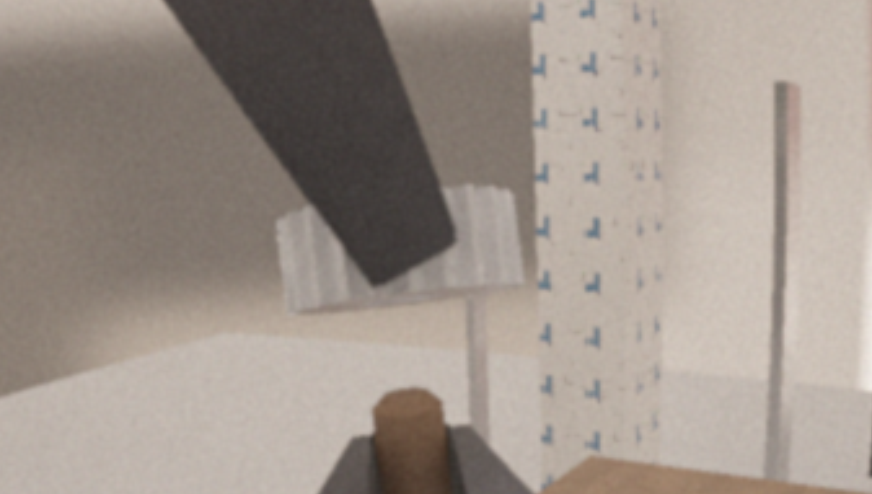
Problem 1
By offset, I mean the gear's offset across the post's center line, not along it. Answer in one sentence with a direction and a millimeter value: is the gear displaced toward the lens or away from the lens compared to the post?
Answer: It is displaced 3.0 mm away from the lens.
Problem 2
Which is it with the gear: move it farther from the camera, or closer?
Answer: Move it closer to the camera, 3.0 mm.
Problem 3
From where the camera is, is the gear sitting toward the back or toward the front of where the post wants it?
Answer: back
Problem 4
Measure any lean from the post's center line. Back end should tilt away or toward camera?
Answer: toward
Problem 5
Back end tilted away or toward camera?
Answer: away
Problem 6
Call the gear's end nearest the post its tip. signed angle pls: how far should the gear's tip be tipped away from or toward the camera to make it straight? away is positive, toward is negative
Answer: +12°
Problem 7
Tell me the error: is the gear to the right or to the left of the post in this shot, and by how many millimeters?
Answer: To the right, 1.4 millimeters
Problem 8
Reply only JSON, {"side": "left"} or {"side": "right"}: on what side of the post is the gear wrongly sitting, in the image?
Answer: {"side": "right"}
